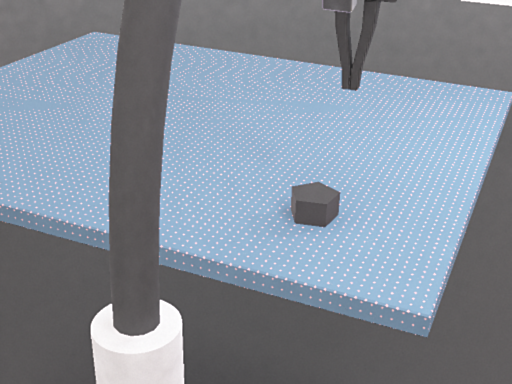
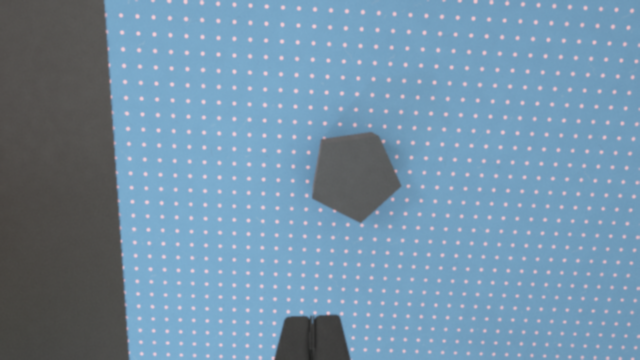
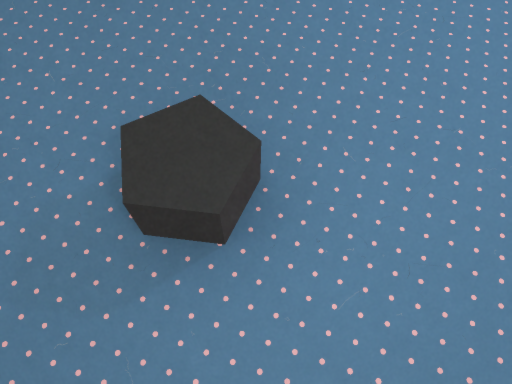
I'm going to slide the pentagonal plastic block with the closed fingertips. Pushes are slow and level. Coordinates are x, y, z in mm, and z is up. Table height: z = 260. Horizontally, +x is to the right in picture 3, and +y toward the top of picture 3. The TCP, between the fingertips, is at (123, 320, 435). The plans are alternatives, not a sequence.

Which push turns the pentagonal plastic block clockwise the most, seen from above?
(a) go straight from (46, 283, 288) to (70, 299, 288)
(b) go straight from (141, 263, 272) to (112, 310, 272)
(a)

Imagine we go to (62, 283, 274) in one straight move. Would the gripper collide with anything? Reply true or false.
true

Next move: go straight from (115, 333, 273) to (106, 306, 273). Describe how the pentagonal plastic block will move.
It slides, and turns clockwise by about 10° (seen from above).

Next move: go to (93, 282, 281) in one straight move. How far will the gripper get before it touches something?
About 148 mm

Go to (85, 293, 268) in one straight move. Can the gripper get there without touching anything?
No.

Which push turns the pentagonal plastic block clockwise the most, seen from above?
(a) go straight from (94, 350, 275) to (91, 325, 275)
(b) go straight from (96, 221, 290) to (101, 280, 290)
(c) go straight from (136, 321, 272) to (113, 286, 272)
(c)

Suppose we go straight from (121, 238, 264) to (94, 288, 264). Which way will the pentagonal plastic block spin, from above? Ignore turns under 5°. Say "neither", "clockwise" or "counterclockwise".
neither

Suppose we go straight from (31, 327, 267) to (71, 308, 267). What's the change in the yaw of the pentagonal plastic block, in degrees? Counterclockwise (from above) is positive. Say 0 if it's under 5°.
0

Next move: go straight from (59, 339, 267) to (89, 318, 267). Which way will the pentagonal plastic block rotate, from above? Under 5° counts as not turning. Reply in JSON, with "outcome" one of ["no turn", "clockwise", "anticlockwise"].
{"outcome": "clockwise"}

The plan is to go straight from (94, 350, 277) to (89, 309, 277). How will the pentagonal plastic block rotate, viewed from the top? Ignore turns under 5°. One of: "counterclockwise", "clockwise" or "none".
none

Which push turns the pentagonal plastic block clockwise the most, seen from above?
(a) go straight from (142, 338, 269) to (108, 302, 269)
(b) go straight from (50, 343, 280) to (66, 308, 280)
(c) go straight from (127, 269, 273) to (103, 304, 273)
(a)
